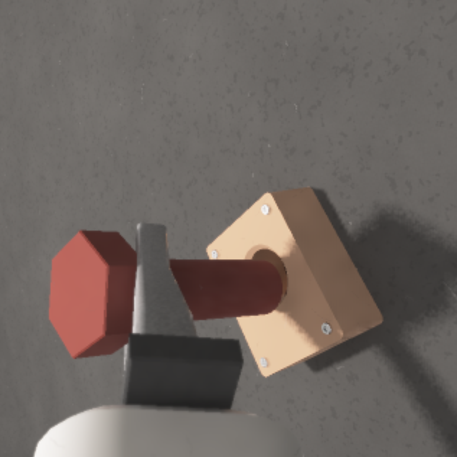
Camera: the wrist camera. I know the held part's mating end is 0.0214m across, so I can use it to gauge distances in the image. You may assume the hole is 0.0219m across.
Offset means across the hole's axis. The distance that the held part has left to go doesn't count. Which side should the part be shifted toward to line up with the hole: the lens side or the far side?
the far side

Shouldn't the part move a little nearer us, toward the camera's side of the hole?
No

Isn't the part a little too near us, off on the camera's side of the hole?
Yes

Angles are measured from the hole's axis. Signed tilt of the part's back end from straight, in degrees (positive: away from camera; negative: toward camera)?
-7°

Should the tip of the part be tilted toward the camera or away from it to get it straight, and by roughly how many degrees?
Toward the camera, 7°

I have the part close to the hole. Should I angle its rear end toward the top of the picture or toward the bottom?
Bottom

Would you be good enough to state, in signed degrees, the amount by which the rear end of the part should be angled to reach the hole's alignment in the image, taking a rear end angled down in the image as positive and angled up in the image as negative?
+9°

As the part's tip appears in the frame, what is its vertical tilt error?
Tip tilted down

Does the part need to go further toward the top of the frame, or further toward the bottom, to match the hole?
Further toward the top
